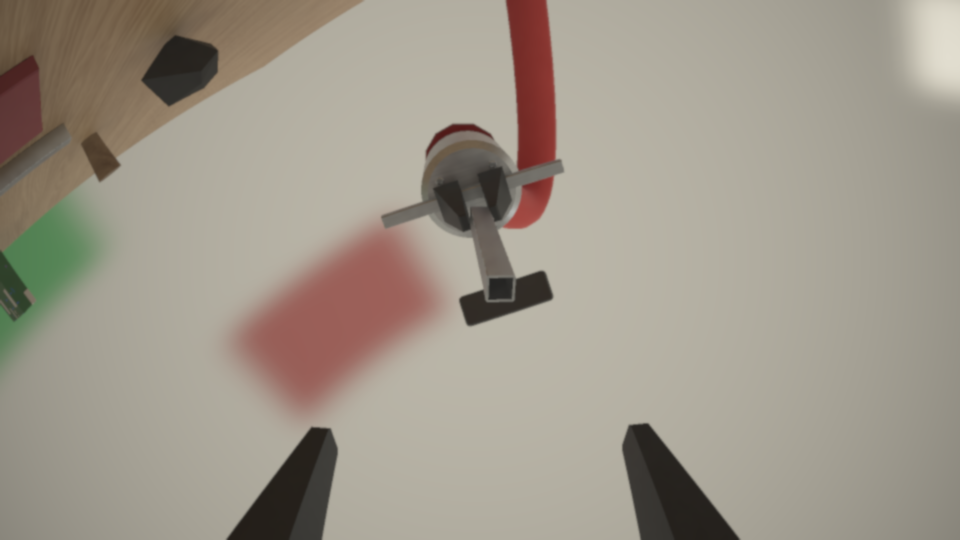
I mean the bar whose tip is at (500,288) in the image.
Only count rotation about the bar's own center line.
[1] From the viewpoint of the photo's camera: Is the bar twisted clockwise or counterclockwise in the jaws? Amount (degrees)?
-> clockwise, 19°
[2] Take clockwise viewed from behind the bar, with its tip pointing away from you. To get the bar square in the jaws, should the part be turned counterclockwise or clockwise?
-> clockwise
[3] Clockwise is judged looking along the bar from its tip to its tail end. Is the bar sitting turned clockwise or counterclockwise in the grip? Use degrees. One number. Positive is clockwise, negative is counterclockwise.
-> 19
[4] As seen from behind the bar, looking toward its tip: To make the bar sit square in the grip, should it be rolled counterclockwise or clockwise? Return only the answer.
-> clockwise
